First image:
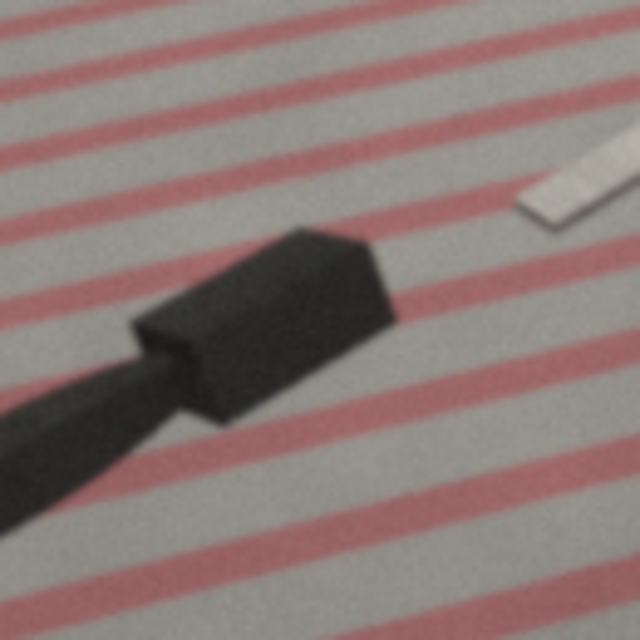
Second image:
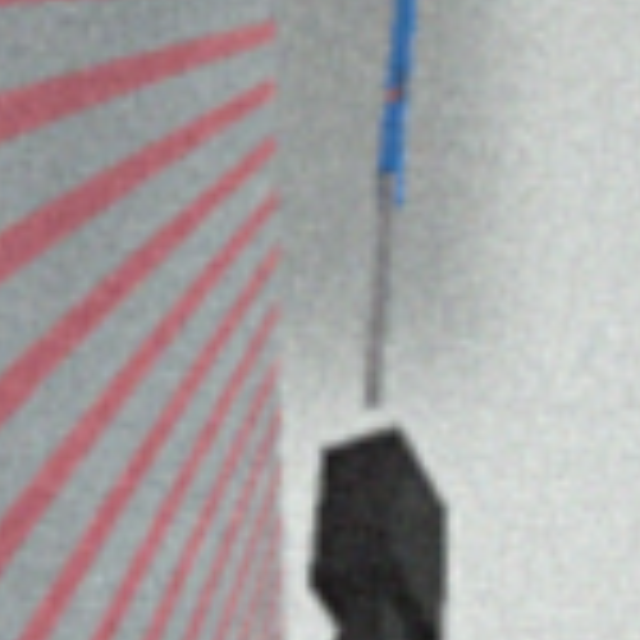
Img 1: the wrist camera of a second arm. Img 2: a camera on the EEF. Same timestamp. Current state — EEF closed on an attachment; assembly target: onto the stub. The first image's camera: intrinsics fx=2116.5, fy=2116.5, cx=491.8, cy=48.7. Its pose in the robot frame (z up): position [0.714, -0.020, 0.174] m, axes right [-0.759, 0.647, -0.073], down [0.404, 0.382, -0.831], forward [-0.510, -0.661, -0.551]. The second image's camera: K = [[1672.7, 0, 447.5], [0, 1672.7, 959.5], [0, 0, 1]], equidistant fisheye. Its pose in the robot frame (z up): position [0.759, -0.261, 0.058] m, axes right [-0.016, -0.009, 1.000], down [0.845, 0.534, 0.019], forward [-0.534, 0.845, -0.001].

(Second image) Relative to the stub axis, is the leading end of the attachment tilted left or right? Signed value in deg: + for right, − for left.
0
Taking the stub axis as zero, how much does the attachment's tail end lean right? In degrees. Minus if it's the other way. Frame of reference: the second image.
0
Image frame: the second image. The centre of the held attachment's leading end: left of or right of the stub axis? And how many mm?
Right, 2 mm
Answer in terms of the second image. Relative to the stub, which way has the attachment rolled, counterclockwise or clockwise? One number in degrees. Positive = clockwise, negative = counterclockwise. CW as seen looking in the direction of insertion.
-23
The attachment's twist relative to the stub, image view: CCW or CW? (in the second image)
CCW
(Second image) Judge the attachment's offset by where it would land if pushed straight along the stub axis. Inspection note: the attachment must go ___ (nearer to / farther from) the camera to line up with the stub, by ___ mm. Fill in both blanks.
Farther from, 4 mm
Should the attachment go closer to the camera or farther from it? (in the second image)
Farther
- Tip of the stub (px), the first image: (534,216)
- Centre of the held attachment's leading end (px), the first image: (349,273)
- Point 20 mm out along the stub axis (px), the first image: (371,313)
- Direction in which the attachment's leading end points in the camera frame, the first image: [0.76, -0.40, 0.51]
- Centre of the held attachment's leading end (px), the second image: (385,479)
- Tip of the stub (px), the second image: (373,389)
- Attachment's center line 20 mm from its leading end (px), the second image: (376,622)
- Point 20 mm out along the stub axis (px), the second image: (363,510)
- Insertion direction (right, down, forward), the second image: [0.02, -0.85, 0.53]
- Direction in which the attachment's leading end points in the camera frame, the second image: [0.02, -0.84, 0.54]
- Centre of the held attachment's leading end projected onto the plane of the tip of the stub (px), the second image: (393,362)
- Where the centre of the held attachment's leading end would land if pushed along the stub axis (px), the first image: (507,181)
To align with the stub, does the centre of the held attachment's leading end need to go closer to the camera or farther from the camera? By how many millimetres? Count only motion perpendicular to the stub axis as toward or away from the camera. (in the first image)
Closer, 1 mm
